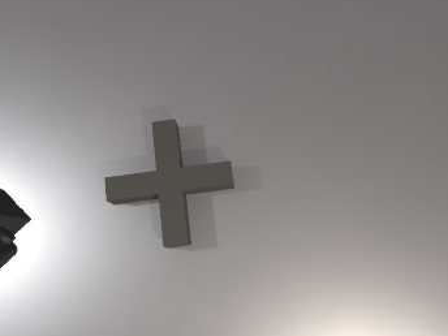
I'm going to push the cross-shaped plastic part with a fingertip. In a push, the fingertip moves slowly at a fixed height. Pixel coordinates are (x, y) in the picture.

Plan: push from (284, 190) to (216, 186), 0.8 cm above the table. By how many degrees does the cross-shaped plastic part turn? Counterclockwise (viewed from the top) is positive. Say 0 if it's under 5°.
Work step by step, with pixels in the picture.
In the picture, it goes mostly left.
The center of mass is at (171, 183).
The push's line passes through the center of mass.
Pushing left, through the center of mass, slides it with almost no turn.
Answer: 0
